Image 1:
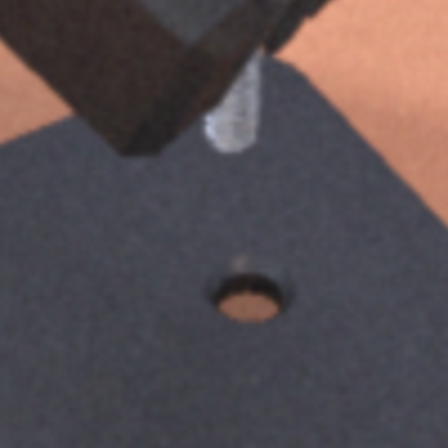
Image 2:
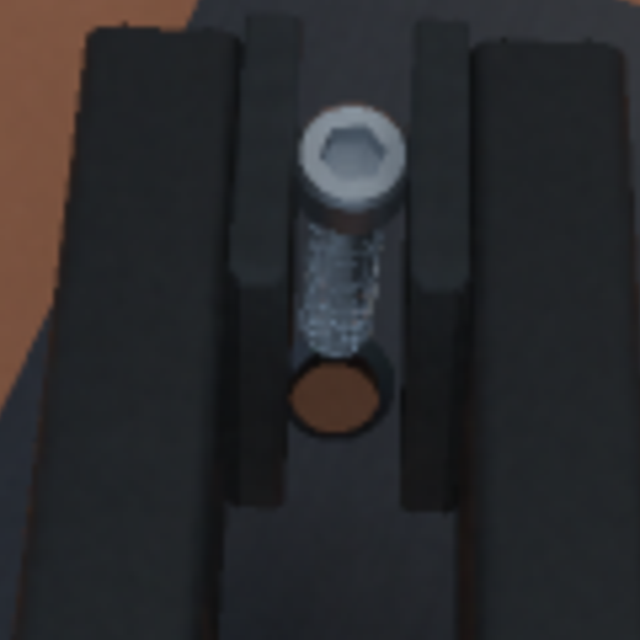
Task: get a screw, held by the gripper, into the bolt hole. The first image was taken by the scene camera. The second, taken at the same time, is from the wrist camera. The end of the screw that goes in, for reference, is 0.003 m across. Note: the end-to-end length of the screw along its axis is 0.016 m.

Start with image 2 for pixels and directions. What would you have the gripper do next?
Shift the screw 2 mm to the far side. Then push it straight in.
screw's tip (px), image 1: (231, 134)
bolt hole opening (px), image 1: (250, 288)
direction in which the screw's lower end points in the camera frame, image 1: [-0.04, 0.68, 0.73]
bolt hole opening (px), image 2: (335, 384)
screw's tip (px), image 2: (335, 327)
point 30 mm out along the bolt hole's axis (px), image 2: (342, 94)
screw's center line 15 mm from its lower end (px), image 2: (351, 168)
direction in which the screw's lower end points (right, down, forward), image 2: [-0.09, 0.43, 0.90]
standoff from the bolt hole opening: 12 mm
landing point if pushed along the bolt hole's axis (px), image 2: (333, 426)
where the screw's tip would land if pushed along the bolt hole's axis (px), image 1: (223, 273)
